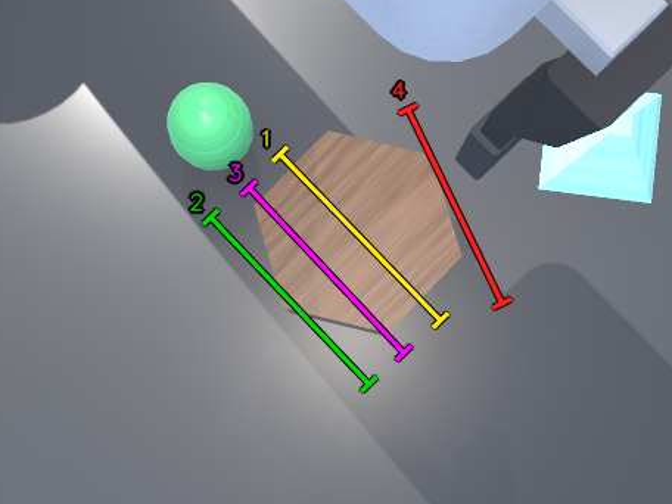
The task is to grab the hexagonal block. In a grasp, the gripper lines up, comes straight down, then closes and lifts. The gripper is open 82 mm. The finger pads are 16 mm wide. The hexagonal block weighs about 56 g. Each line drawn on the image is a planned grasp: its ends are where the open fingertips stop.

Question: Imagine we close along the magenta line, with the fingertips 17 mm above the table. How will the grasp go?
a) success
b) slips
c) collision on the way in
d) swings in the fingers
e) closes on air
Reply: a
